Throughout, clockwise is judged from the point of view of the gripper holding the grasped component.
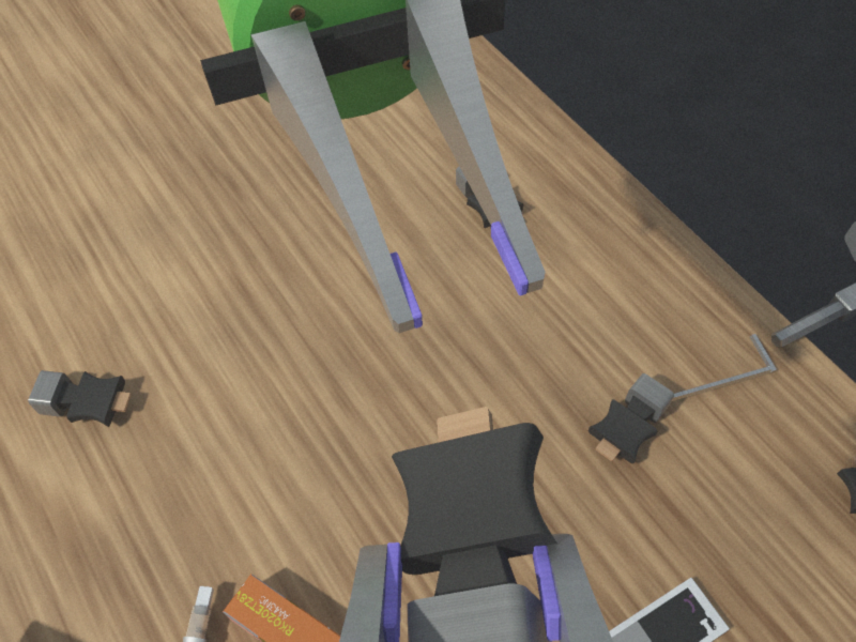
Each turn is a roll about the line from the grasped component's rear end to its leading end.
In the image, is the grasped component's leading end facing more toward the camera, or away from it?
Away
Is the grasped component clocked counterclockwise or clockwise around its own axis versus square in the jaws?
Counterclockwise
